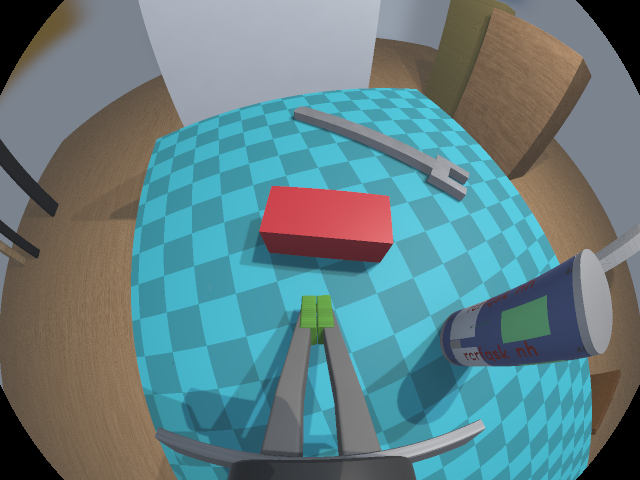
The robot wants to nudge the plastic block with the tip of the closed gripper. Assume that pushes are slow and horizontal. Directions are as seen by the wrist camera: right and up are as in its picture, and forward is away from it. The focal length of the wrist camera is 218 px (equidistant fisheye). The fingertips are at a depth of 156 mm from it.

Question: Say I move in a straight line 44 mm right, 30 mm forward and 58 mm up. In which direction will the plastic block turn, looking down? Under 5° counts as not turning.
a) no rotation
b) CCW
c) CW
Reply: b

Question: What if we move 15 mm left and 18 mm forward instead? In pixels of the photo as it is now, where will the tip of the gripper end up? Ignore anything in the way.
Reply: [298, 297]
